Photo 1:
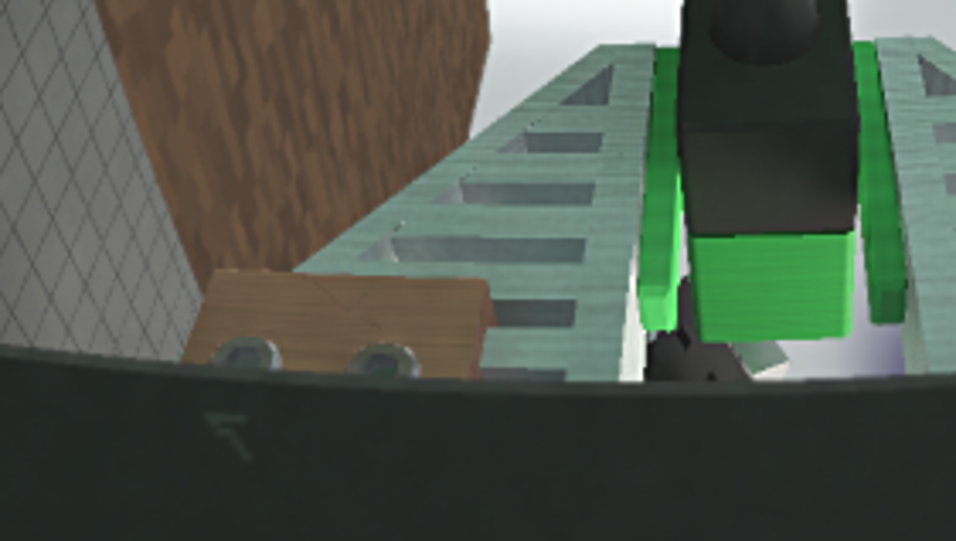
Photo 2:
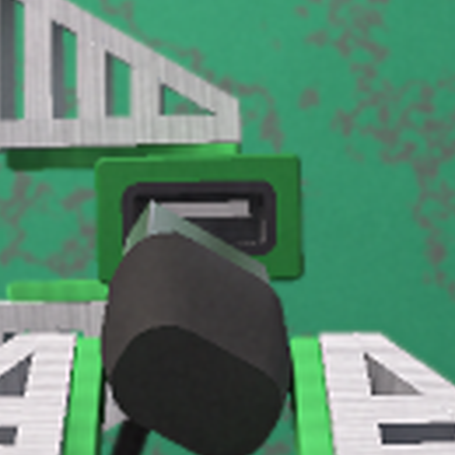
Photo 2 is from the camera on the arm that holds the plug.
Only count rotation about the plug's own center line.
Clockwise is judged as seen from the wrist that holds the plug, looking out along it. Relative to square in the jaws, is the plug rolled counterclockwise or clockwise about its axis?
Clockwise
